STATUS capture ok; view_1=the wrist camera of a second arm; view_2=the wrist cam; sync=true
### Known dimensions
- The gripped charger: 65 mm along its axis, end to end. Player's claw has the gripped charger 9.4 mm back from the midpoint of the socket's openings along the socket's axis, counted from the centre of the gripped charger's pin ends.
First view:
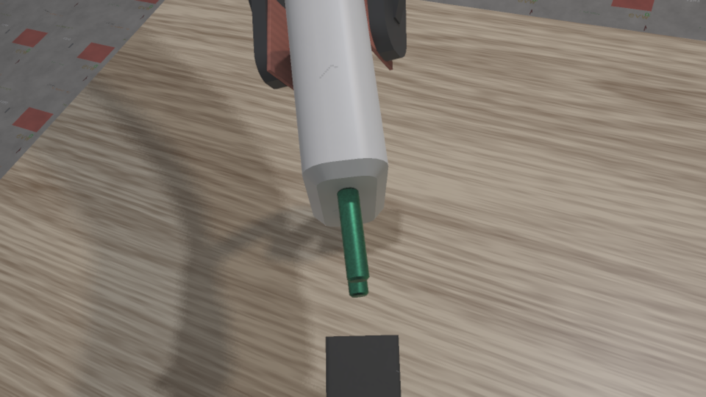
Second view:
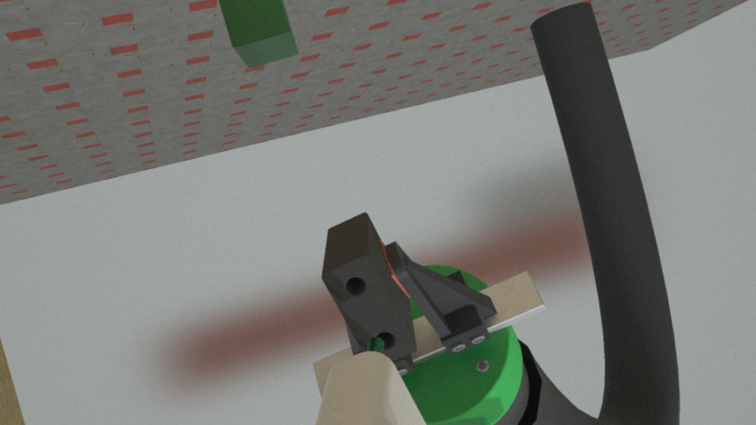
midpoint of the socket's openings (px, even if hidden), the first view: (362, 339)
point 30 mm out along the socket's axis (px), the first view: (358, 209)

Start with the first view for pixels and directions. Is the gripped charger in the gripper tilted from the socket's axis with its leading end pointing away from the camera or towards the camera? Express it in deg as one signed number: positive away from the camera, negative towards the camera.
-2

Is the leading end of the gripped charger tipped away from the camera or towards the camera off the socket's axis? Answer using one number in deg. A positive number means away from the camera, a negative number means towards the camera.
-2
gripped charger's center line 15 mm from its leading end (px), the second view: (387, 405)
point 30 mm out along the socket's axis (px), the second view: (372, 375)

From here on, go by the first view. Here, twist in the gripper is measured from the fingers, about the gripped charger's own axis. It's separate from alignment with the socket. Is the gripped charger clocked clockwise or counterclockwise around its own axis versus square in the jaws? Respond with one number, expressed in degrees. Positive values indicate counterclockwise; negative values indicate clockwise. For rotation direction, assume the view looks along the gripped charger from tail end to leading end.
25
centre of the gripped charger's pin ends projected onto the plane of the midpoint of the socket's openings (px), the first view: (360, 336)
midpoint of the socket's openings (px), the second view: (370, 314)
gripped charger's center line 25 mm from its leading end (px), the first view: (345, 175)
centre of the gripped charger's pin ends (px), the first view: (358, 289)
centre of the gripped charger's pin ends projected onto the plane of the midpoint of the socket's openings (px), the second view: (389, 352)

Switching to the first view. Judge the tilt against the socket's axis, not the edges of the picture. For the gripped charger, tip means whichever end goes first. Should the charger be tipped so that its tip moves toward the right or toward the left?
Its tip should move toward the left.

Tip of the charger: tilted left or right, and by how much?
Right by 6°
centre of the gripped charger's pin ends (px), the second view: (391, 371)

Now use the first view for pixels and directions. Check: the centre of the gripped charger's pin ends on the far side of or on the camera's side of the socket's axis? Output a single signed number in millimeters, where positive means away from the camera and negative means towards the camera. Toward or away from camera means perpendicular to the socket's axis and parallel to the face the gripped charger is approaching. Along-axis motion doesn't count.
-13.7

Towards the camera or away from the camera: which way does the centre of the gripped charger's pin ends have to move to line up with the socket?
away

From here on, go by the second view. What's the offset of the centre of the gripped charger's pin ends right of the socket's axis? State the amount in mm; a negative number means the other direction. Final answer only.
4.9

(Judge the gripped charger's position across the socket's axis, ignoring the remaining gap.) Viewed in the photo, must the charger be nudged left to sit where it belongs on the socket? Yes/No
Yes

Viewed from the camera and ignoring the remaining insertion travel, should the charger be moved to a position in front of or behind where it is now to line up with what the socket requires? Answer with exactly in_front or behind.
in_front
